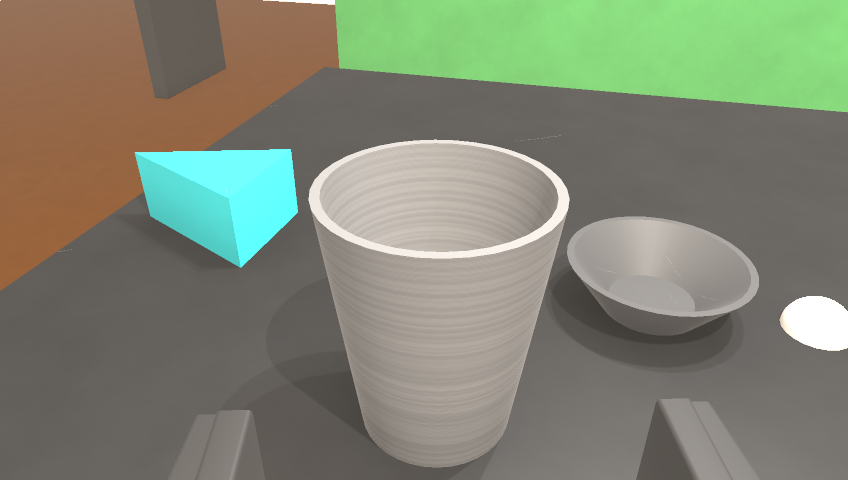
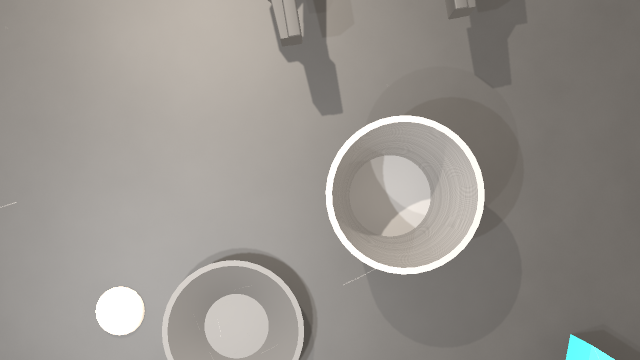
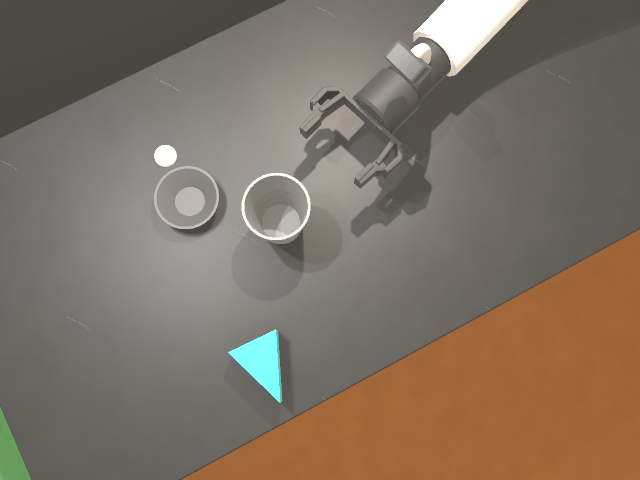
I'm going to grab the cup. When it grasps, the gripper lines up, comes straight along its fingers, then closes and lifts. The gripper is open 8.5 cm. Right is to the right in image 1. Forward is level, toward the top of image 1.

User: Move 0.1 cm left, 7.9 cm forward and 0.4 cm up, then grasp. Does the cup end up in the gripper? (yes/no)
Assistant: yes

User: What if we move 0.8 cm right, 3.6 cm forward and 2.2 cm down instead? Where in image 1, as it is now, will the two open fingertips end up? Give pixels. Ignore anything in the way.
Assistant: (325, 405) and (620, 397)
